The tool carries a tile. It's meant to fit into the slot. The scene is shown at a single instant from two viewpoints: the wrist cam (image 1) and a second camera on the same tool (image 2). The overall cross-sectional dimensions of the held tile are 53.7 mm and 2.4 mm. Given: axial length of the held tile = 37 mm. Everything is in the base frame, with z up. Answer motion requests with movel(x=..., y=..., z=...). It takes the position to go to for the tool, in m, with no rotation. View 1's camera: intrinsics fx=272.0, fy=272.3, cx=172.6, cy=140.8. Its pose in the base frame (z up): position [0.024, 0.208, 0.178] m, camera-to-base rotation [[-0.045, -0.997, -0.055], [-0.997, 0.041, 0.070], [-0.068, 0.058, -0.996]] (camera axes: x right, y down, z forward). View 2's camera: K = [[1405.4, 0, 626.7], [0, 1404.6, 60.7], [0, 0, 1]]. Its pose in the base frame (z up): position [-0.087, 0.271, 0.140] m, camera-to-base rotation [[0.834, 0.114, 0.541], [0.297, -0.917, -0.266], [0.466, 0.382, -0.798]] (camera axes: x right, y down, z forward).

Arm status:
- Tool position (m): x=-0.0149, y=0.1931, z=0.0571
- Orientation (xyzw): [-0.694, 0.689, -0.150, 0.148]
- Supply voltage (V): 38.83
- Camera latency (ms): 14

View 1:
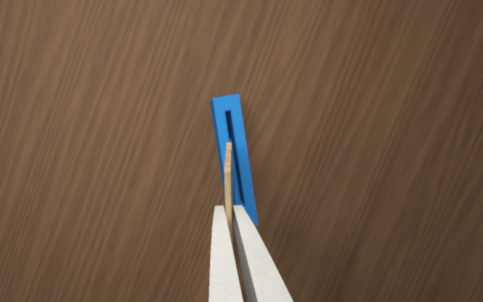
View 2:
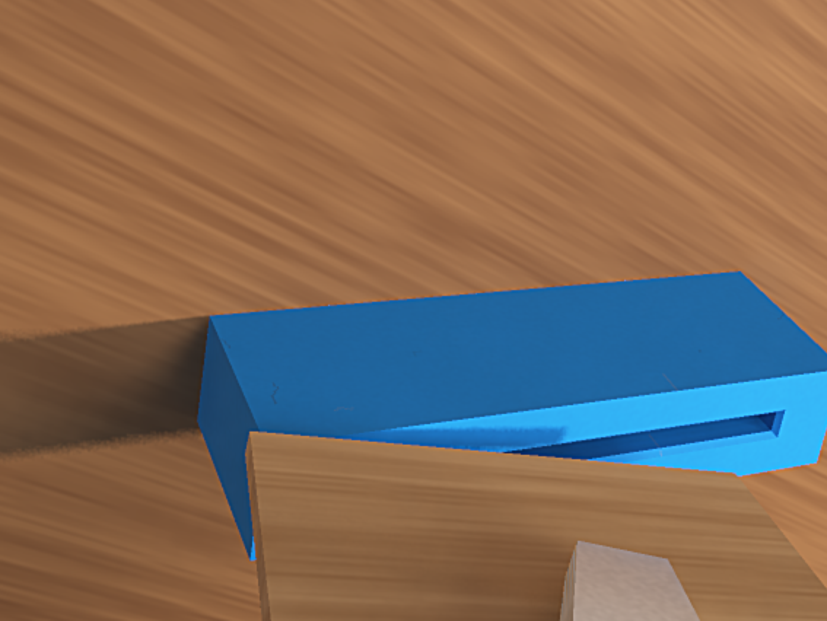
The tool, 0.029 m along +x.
movel(x=0.0141, y=0.1931, z=0.0571)
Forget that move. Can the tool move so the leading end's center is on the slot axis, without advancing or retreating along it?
movel(x=0.0006, y=0.1890, z=0.0571)
